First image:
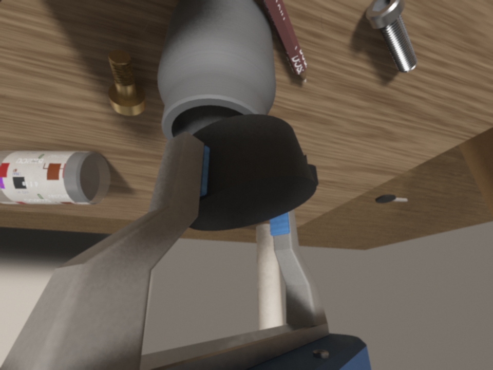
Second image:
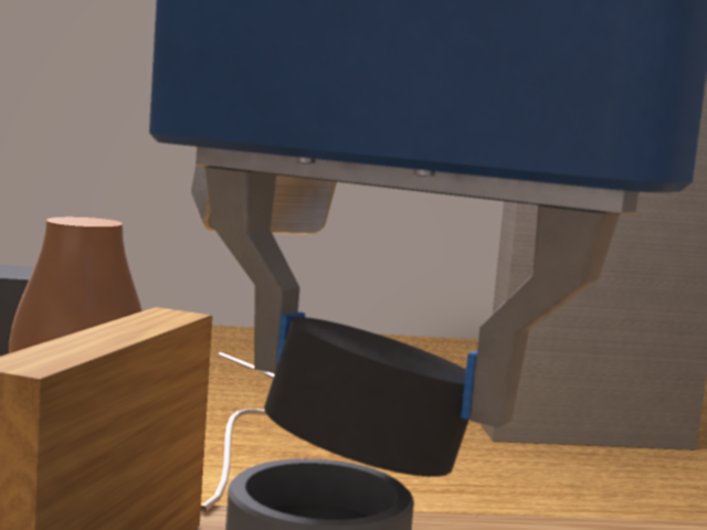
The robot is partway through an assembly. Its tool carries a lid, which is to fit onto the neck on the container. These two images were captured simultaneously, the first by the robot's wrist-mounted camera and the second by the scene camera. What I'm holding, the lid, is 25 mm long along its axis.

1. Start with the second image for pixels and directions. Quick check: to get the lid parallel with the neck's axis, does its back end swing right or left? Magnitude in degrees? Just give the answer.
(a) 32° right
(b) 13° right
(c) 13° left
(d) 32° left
c
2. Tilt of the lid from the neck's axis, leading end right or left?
Left
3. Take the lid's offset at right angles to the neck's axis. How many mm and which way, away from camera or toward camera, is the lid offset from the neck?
6.7 mm away from the camera.
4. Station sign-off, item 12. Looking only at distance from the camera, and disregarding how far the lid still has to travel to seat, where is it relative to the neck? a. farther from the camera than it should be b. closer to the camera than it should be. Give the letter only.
a
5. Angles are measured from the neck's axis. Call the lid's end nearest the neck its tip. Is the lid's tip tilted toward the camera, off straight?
Yes.
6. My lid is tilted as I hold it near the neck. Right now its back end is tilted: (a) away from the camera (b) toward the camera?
a
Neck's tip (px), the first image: (215, 136)
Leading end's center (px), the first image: (237, 156)
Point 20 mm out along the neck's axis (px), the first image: (212, 173)
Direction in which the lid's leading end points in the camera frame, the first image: [-0.24, -0.89, 0.39]
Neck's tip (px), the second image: (321, 489)
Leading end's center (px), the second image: (358, 437)
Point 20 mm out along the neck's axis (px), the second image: (327, 416)
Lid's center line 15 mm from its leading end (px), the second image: (375, 384)
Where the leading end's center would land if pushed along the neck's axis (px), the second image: (354, 482)
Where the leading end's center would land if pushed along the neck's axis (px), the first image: (237, 133)
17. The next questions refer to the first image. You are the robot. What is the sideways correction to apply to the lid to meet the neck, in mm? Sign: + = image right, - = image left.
-10.3 mm
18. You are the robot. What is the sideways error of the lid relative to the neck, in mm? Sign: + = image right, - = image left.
+10.3 mm
